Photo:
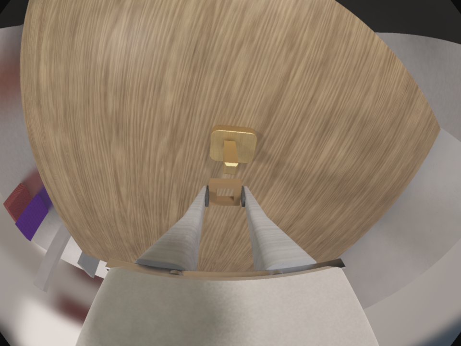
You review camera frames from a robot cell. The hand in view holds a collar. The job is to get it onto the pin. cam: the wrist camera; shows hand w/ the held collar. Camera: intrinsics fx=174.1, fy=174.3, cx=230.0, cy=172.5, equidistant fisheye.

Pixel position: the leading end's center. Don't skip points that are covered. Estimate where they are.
(225, 190)
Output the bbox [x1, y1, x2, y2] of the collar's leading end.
[208, 177, 241, 200]
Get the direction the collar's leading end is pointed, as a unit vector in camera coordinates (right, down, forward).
[-0.01, -0.62, 0.78]
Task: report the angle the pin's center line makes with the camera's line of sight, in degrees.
35 deg
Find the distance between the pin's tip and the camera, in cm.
15.7 cm
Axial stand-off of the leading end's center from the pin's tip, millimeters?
27.6 mm
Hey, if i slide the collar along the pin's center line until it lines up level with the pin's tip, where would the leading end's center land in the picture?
(224, 169)
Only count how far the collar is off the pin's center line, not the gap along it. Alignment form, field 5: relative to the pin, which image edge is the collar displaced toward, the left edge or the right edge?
Left edge
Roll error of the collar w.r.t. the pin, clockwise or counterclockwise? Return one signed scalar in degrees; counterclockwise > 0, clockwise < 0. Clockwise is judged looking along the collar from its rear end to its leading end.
5
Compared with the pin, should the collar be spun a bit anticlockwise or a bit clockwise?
clockwise
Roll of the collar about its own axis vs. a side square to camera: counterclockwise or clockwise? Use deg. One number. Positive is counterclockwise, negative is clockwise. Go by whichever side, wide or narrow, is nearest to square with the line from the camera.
0
